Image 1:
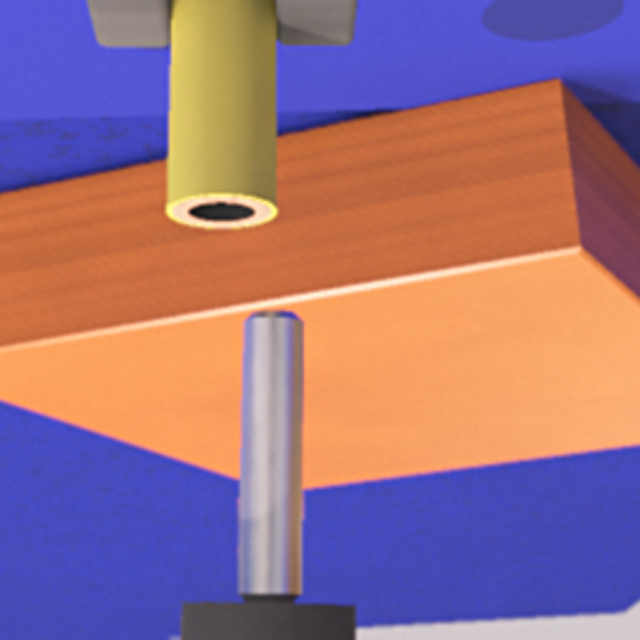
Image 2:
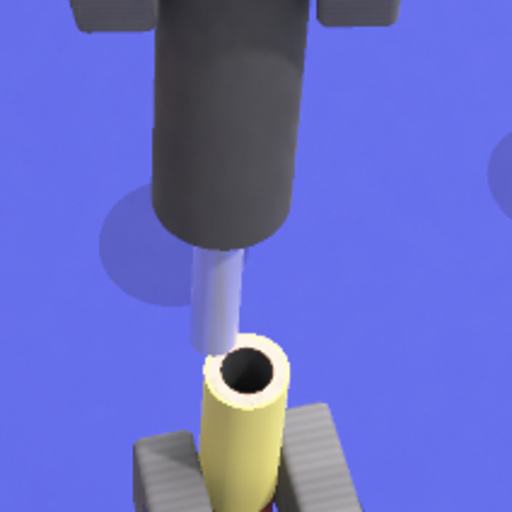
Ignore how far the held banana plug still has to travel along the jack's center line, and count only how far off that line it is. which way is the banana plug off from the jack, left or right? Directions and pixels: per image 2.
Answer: left
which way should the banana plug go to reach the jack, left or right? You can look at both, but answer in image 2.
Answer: right
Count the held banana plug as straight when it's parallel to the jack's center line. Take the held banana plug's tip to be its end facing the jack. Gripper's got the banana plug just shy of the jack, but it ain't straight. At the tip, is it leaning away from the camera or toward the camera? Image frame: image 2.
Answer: Toward
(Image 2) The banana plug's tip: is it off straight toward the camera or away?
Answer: Toward, by 5°.
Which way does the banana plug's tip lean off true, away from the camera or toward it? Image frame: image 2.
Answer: Toward
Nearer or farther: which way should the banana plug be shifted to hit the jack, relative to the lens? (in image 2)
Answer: Farther
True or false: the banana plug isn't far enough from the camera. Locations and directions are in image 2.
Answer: True
